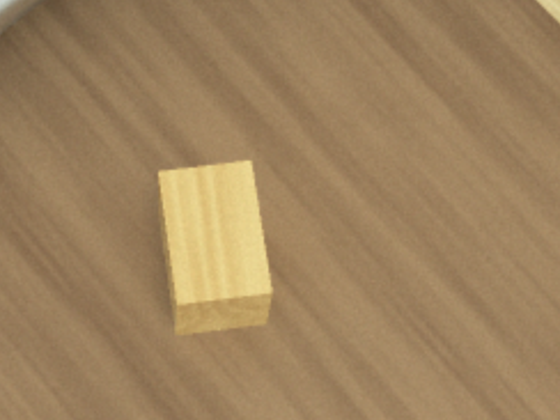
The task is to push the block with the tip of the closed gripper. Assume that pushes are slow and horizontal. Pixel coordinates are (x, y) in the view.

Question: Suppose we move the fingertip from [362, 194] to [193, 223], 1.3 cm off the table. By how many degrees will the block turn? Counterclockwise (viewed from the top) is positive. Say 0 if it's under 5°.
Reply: 56
